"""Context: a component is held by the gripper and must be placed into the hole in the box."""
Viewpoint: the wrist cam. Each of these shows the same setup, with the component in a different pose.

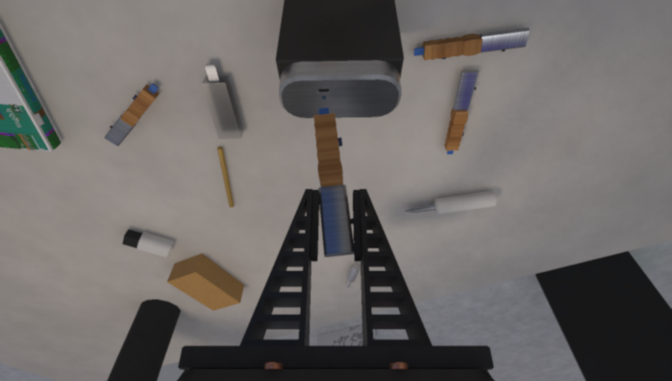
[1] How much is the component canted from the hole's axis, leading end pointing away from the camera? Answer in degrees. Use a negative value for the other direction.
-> -5
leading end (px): (323, 108)
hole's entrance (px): (323, 90)
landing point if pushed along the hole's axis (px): (324, 93)

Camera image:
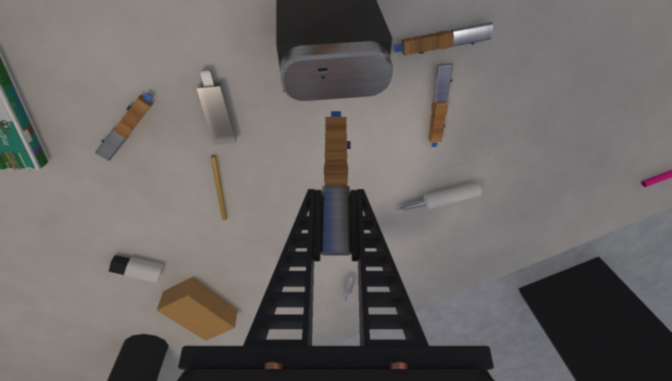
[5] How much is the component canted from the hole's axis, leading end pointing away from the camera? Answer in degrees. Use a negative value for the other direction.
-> -8
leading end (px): (335, 112)
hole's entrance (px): (322, 70)
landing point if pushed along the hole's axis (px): (329, 76)

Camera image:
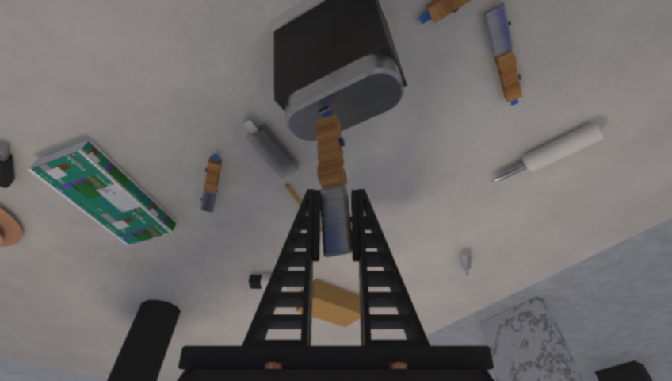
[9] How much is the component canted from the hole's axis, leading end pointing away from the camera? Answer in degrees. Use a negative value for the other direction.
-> -3
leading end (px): (327, 112)
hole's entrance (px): (323, 109)
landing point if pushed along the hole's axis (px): (326, 108)

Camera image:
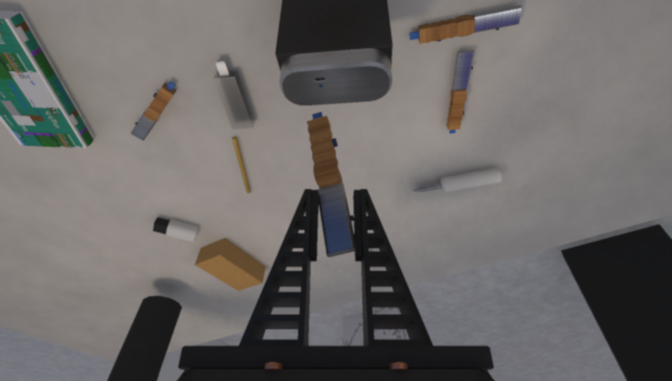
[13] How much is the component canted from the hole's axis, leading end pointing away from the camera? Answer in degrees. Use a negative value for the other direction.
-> 1
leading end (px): (317, 113)
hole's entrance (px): (319, 79)
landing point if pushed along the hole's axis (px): (318, 73)

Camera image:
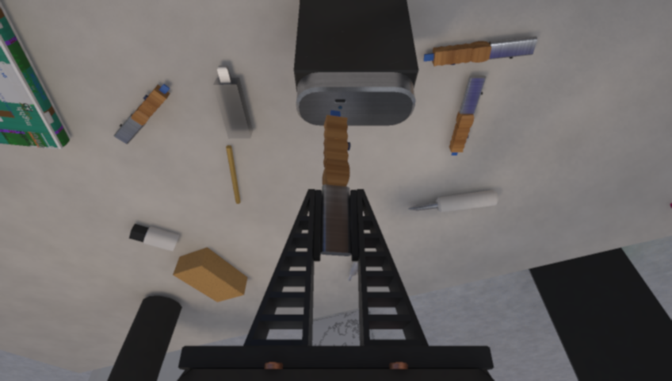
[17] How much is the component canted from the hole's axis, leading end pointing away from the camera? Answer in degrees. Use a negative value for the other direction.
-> -1
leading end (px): (335, 111)
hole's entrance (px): (340, 101)
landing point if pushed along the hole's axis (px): (335, 97)

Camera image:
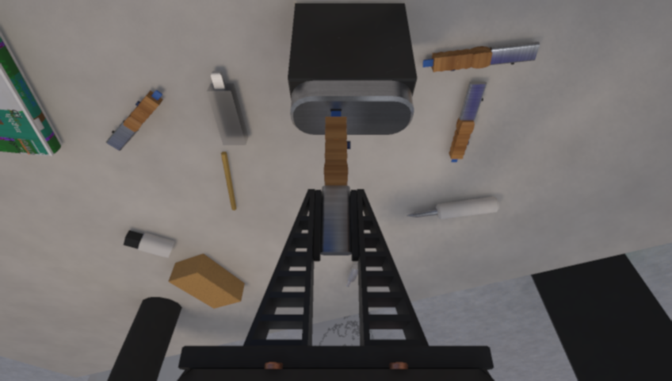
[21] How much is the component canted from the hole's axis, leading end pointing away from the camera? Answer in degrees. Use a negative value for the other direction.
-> 0
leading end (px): (335, 112)
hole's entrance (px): (336, 110)
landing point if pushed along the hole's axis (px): (335, 110)

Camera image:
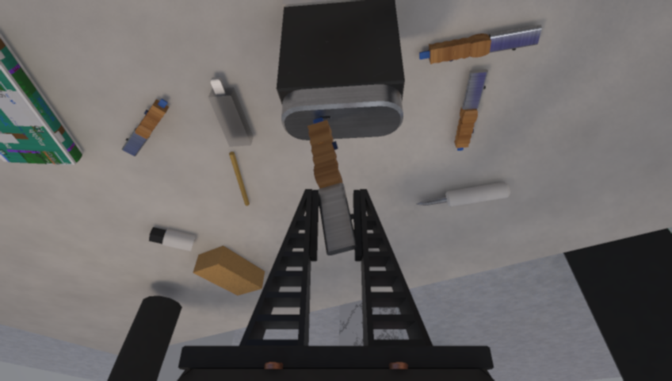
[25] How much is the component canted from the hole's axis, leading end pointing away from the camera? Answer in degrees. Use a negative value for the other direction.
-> 10
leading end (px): (317, 119)
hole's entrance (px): (325, 117)
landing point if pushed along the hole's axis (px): (317, 118)
